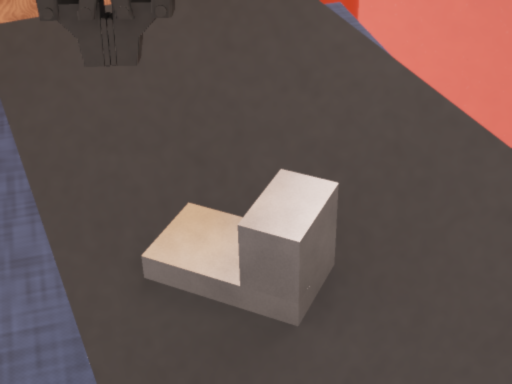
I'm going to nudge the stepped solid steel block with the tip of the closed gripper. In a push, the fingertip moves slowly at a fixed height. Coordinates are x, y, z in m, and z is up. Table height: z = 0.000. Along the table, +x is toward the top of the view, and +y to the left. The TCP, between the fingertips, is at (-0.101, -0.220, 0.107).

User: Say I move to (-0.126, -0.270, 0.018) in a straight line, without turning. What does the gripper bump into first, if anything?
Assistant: The stepped solid steel block
